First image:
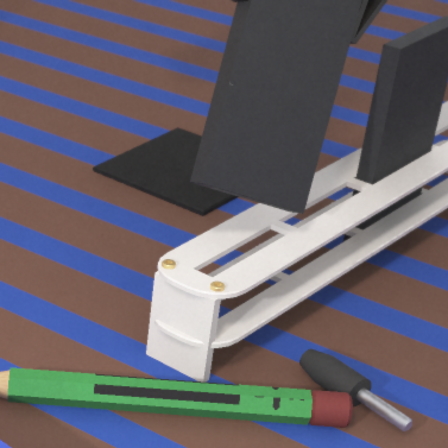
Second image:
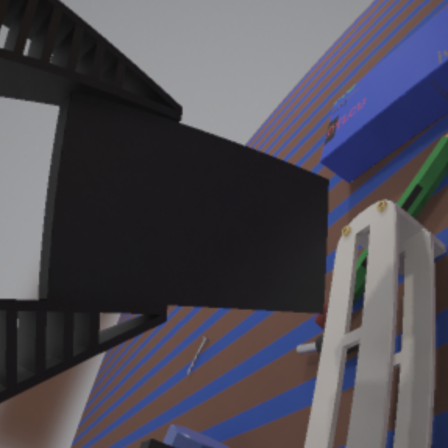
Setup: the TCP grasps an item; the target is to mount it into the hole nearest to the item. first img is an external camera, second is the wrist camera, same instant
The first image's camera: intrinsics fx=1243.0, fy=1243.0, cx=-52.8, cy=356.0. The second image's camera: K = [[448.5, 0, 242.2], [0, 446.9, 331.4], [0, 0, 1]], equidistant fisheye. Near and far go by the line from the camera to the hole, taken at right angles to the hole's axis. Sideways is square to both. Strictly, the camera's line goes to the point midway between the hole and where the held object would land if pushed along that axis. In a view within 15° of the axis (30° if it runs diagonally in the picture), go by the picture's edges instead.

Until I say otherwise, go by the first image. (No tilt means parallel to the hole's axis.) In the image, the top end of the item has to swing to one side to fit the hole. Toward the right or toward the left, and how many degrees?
Toward the left, 6.2°

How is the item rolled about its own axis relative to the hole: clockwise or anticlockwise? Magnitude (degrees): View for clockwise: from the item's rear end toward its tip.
Clockwise, 20.6°

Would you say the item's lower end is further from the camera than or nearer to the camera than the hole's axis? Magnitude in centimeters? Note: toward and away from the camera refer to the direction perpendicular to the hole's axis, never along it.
Further, 0.06 cm

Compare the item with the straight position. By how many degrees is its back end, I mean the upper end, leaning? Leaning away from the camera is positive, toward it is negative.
+30.6°

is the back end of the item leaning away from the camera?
yes
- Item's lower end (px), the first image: (247, 198)
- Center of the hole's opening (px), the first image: (243, 249)
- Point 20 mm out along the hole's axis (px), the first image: (252, 188)
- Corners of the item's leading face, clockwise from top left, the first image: (189, 182), (202, 183), (303, 214), (289, 212)
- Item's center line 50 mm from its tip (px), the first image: (293, 27)
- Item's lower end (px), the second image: (319, 245)
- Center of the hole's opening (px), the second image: (358, 275)
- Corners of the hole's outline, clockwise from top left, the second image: (355, 233), (370, 223), (361, 326), (344, 334)
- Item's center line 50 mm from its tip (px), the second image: (169, 213)
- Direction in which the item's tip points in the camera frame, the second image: [0.73, 0.01, 0.68]
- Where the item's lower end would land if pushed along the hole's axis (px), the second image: (361, 274)
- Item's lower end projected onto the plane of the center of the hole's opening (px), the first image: (240, 248)

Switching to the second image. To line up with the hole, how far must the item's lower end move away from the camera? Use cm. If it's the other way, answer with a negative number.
0.08
